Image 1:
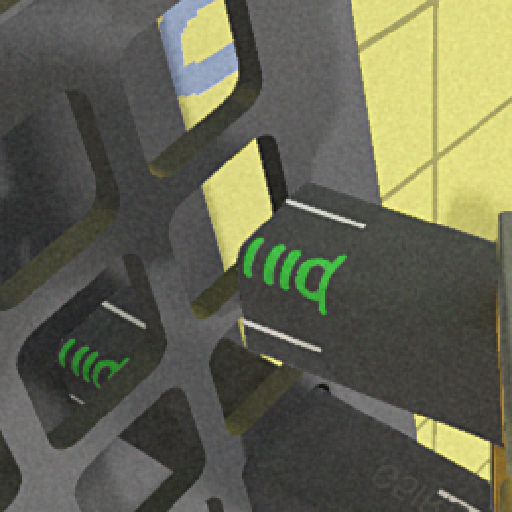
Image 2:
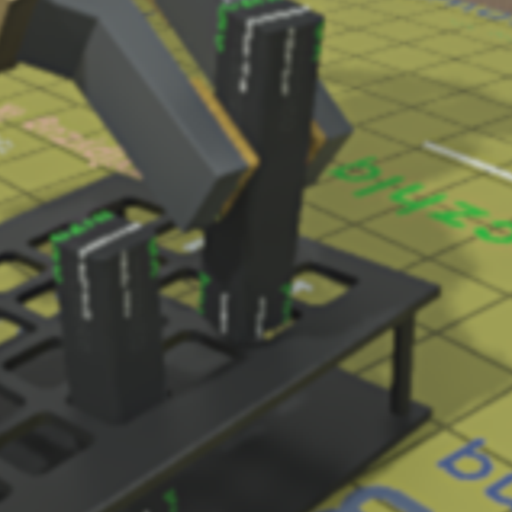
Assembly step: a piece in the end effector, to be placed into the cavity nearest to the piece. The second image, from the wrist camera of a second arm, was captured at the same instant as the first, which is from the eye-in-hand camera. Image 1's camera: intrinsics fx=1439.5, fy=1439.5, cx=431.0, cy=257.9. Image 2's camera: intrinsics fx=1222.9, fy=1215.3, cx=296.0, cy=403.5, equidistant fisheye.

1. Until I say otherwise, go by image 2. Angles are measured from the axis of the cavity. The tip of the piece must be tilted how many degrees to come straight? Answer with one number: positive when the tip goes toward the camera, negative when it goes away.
+6°
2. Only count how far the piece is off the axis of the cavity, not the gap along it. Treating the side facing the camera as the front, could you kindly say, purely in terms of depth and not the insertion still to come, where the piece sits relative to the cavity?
In front of it
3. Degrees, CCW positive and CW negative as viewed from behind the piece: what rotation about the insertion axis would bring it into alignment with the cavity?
8°
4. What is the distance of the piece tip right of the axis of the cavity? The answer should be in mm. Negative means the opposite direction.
-2.3
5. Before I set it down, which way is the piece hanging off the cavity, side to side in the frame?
Left
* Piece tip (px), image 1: (278, 265)
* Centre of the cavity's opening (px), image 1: (234, 227)
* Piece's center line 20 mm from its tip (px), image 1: (450, 326)
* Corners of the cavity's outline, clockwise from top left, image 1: (163, 218), (272, 123), (296, 236), (197, 329)
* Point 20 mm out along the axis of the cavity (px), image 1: (391, 305)
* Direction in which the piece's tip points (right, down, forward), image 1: [-0.88, -0.29, 0.37]
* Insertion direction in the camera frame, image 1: [-0.80, -0.38, 0.46]
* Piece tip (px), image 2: (243, 317)
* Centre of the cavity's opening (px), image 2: (254, 316)
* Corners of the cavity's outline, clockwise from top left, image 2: (200, 319), (250, 290), (308, 313), (258, 343)
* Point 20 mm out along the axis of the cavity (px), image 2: (252, 229)
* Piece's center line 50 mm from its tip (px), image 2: (264, 94)
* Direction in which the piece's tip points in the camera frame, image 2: [-0.10, 0.76, 0.64]
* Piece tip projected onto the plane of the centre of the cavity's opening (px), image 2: (243, 329)
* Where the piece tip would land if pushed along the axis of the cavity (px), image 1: (257, 254)
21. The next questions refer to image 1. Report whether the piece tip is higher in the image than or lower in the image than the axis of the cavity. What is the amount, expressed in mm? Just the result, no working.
Lower, 1.5 mm
